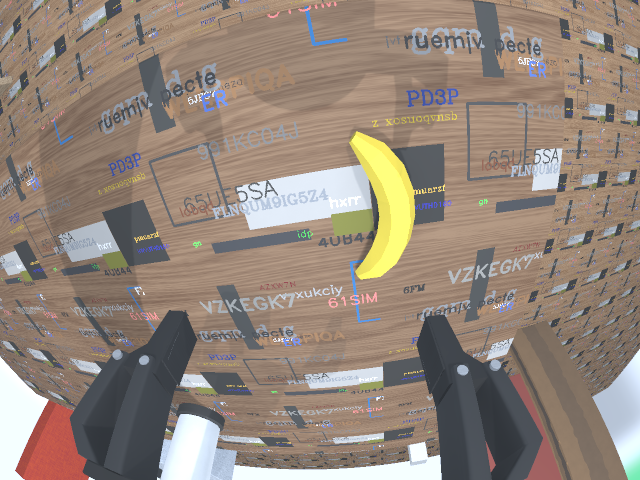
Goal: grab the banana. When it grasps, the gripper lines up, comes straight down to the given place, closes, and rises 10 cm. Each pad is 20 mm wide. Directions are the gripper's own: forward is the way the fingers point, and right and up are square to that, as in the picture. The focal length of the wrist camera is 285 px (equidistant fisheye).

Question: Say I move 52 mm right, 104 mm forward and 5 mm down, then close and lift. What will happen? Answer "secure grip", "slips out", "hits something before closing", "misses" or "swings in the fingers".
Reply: secure grip

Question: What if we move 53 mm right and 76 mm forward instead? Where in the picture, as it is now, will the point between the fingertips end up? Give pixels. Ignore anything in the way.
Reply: [390, 245]

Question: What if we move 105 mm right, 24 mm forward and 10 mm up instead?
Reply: [496, 278]
